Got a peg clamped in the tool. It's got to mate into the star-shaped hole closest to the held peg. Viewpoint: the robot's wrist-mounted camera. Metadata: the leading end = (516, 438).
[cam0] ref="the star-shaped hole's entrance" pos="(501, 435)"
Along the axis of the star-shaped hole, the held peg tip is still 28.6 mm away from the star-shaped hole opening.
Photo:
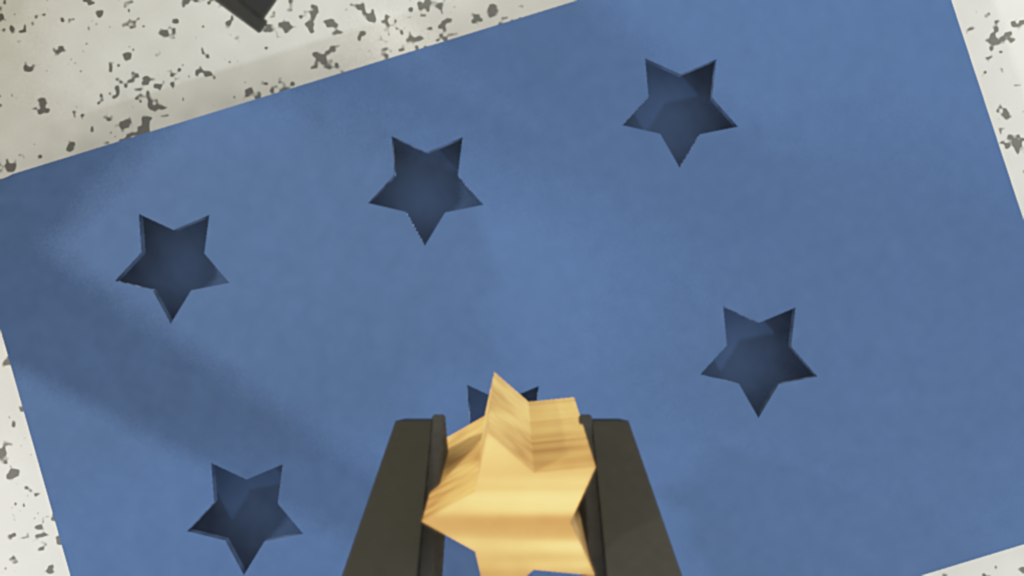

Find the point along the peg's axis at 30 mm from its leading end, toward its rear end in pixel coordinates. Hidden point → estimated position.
(517, 503)
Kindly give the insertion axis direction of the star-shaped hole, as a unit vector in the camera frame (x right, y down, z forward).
[0.01, 0.03, 1.00]
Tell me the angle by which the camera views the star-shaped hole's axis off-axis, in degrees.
8 degrees
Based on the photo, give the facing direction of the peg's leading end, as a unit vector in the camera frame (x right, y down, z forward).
[0.00, -0.11, 0.99]
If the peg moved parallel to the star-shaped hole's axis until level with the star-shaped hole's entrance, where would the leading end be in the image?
(517, 417)
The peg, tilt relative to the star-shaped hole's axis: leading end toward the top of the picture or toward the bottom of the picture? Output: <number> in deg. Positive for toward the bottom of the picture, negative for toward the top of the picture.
-8
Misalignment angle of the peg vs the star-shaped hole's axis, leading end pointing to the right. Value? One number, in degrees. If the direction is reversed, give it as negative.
-1
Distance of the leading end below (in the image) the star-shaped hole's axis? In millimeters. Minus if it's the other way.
-3.6
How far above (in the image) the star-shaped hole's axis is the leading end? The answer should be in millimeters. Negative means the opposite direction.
+3.6
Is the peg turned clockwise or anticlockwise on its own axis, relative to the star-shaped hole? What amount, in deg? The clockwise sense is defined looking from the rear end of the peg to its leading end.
clockwise, 17 degrees
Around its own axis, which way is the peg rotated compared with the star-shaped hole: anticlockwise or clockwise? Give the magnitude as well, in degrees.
clockwise, 17 degrees
